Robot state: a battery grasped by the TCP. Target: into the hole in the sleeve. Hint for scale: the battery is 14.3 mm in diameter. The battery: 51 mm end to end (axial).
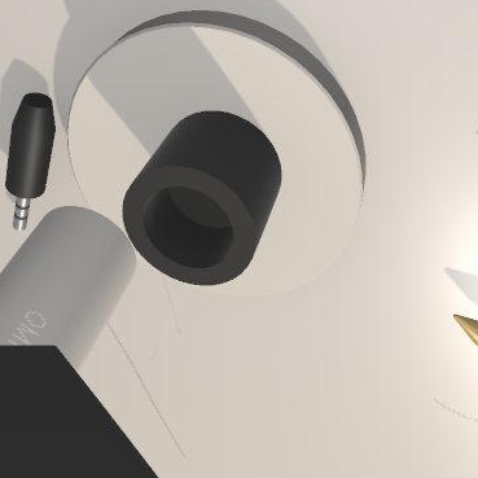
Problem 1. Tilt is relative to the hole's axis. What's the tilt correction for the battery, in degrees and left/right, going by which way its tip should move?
2° right
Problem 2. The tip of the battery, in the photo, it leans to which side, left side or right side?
left
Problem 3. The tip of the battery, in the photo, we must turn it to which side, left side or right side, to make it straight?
right
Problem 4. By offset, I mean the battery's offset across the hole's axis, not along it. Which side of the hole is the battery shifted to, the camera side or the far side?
The camera side, 6.0 mm.
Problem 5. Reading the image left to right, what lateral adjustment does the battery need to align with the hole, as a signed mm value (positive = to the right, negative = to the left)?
+10.6 mm
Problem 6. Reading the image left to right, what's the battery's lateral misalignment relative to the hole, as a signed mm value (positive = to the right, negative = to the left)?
-10.6 mm
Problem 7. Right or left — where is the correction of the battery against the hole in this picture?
Right
